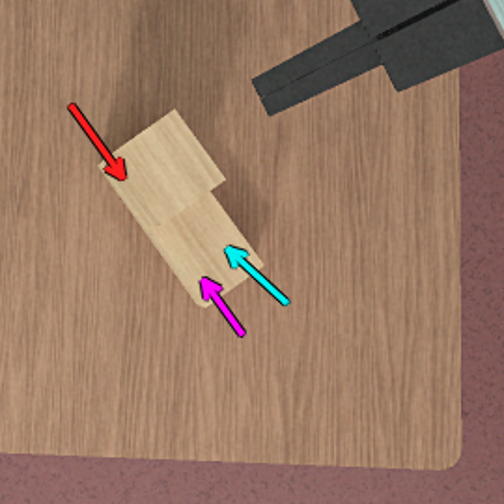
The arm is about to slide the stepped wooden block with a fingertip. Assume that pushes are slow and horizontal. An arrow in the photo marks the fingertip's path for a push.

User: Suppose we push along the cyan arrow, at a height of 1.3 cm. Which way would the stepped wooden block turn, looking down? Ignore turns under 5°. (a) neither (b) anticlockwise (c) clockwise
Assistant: a
